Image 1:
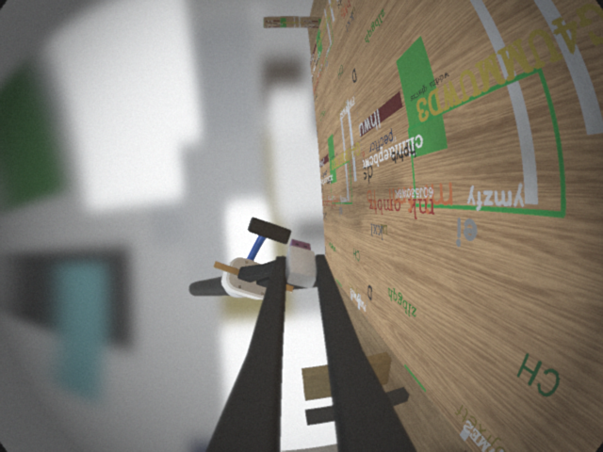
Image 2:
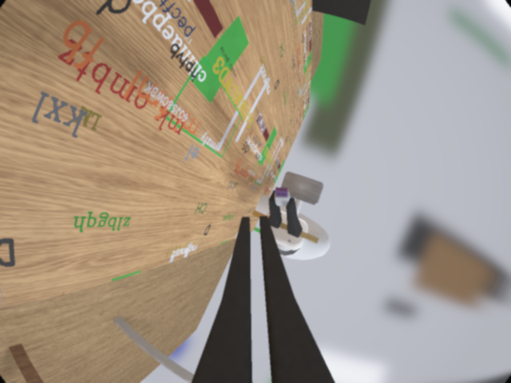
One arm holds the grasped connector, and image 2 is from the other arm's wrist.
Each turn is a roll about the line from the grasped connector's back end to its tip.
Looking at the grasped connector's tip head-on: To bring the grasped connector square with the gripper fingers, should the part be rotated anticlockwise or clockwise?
Clockwise
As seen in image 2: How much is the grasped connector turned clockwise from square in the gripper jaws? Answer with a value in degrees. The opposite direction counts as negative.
-20
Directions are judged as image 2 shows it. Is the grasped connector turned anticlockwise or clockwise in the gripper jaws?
Anticlockwise
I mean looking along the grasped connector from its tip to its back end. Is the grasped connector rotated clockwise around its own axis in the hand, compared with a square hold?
No
